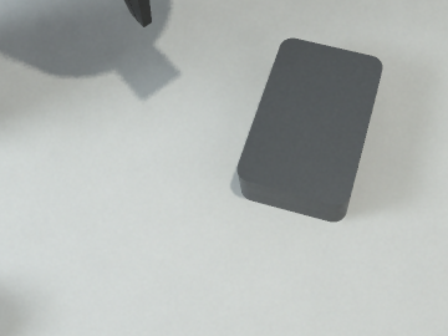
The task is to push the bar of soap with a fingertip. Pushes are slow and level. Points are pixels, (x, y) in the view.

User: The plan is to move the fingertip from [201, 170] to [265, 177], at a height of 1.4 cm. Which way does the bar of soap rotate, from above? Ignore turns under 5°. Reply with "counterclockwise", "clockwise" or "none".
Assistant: counterclockwise
